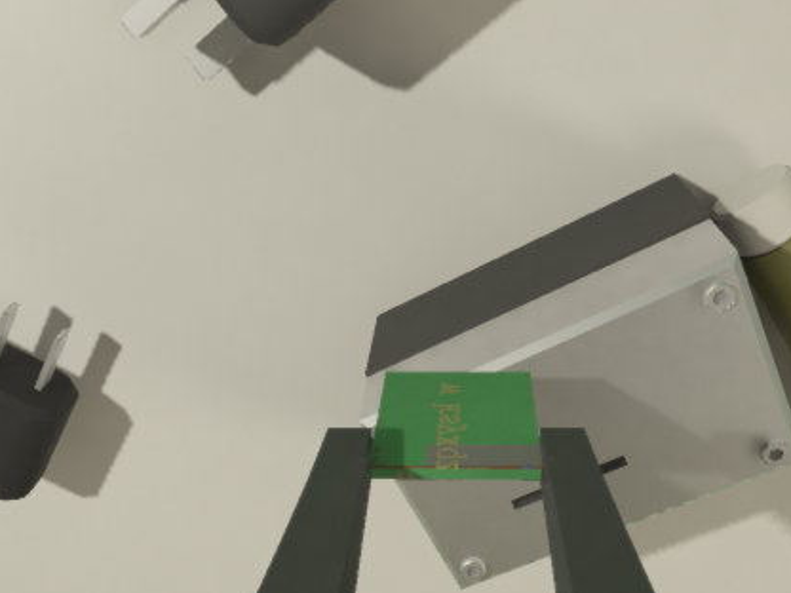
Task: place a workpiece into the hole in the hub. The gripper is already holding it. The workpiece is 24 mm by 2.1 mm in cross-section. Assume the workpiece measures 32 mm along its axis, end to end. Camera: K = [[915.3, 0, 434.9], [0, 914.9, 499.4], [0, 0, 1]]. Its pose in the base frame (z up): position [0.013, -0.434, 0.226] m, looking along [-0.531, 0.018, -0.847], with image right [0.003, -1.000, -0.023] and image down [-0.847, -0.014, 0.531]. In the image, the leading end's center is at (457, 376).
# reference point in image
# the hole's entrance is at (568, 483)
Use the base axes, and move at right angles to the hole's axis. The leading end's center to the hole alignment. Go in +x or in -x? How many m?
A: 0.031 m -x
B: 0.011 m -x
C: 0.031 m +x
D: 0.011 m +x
A
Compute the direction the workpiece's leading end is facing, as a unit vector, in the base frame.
[0.00, -0.01, -1.00]
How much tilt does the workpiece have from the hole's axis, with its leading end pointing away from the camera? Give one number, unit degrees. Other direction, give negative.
0
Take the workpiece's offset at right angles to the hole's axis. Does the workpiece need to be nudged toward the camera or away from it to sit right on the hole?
Away from it
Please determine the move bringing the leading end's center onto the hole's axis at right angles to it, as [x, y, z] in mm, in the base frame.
[-31.0, -22.7, 0.0]
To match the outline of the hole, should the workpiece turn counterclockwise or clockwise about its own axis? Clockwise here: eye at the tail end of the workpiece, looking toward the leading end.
Counterclockwise
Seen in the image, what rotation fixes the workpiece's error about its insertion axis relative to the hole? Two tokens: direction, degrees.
anticlockwise 26
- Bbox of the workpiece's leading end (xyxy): [385, 370, 530, 382]
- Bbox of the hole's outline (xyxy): [510, 455, 627, 510]
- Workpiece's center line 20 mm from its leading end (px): (456, 433)
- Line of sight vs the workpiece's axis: 24°
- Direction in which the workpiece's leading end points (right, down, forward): [0.03, -0.53, 0.85]
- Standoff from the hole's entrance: 0.018 m
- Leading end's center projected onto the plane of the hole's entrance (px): (457, 336)
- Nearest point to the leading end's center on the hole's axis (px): (578, 532)
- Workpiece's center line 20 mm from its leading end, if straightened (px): (457, 433)
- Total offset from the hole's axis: 0.038 m
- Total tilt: 1°
